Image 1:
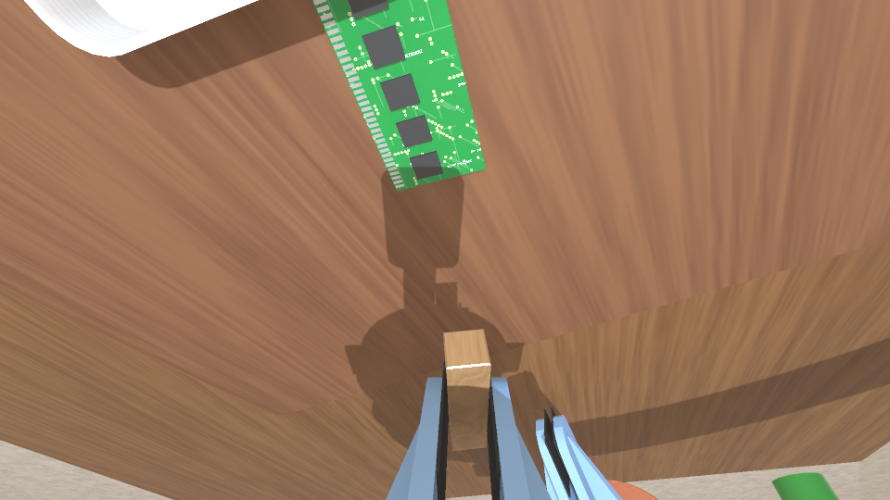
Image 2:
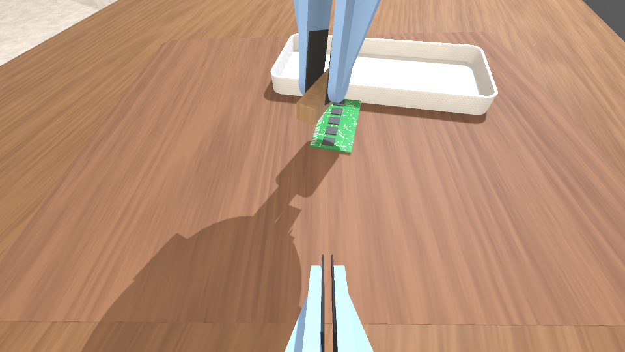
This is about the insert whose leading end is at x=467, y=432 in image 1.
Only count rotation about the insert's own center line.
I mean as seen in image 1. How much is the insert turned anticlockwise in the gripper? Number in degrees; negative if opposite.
6
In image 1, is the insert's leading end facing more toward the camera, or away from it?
away
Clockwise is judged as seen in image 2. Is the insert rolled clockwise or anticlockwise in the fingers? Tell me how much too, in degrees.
clockwise, 6°
